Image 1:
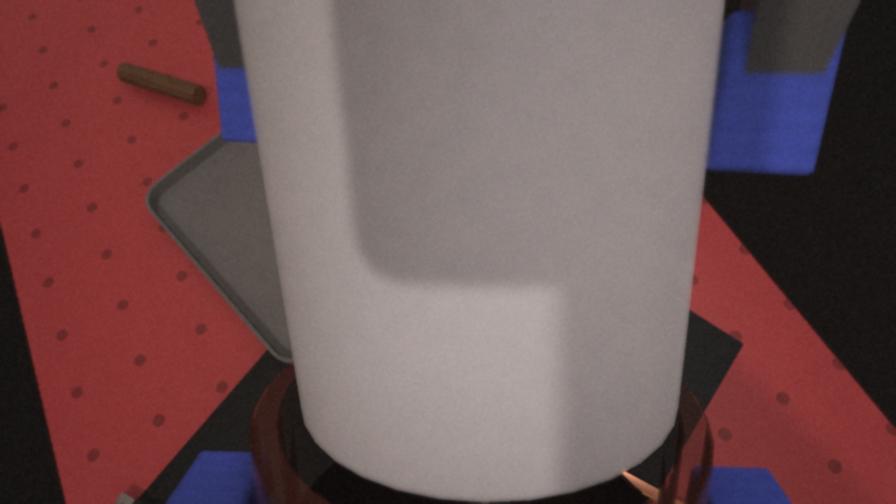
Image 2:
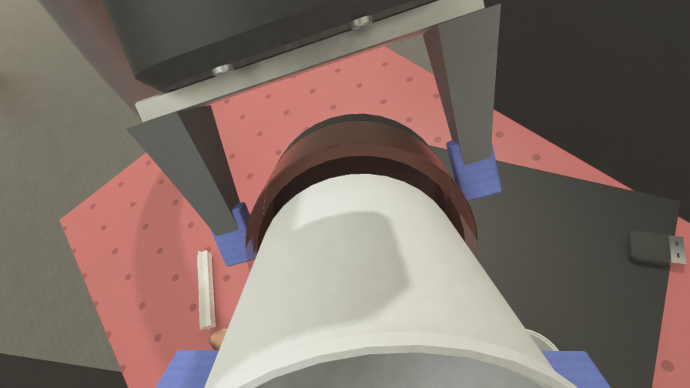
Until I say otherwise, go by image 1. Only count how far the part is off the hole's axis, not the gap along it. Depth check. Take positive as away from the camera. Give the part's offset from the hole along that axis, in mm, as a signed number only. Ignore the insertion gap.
+3.0
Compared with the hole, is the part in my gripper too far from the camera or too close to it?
It's too far from the camera.
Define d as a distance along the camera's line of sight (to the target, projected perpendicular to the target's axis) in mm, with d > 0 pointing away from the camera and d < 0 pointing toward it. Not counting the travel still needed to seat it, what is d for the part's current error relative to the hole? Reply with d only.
3.0
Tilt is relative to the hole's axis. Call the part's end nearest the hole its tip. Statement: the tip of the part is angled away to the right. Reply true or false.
true
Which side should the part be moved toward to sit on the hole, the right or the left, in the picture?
left
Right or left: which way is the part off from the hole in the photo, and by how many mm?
Right, 1.2 mm
